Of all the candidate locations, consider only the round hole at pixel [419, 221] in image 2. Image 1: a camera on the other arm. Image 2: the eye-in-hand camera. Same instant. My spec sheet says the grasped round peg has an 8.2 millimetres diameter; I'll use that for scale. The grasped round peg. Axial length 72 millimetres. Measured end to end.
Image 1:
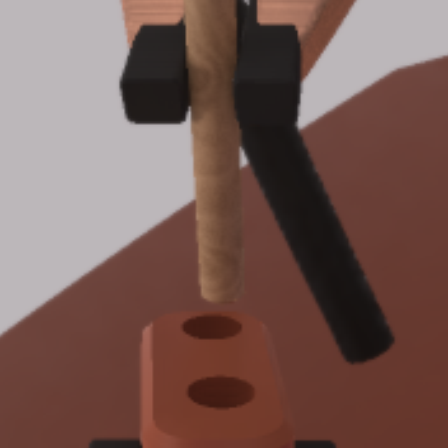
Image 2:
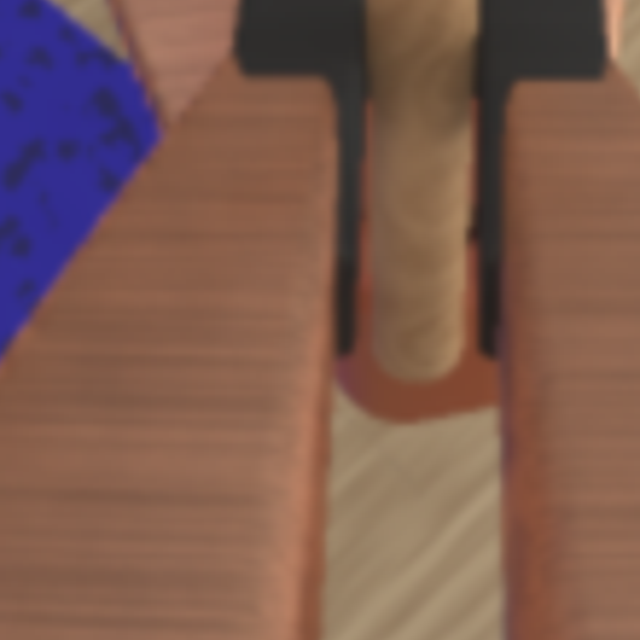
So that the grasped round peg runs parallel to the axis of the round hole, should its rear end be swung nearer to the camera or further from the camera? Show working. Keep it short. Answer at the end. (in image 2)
If it were straight, the grasped round peg would be seen about 21° from end-on
It's seen about 31° from end-on
Its rear end leans 31 - 21 = 10° further from the camera, so its leading end points nearer to the camera
Answer: nearer
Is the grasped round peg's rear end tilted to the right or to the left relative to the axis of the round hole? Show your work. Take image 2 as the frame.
Leading end at (416, 348)
30 mm back along its center line: (419, 159)
If it were straight, that would be at (408, 213)
The difference has a component of 13.6 px to the right
At about 12.41 px/mm, that's 13.6 / 12.41 = 1.1 mm
Its rear end leans asin(1.1 / 30) = 2° that way, so its leading end points to the left
Answer: right
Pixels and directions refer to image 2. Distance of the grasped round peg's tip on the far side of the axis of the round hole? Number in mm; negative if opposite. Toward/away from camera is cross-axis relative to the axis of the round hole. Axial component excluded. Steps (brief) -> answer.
Image 2: leading end at (416, 348), round hole at (419, 221)
Image 1: leading end at (223, 295), round hole at (211, 327)
Let g be the gap along the axis, d the offset away from image 2's camera, and s the offset to the right in image 2
s ≈ -0.9 mm
In image 2 it looks -11.7 mm out along the axis: 0.41 g + 0.91 d = -11.7
In image 1 it looks 6.0 mm out along the axis: 0.91 g - 0.41 d + 0.04 s = 6.0
Solving: g = 0.7 mm, d = -13.2 mm
Answer: -13.2
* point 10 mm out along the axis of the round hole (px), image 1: (212, 274)
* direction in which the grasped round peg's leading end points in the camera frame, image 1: [0.04, 0.75, 0.66]
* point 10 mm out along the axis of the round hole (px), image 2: (417, 176)
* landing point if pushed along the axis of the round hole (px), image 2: (416, 351)
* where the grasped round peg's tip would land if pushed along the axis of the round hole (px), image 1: (223, 298)
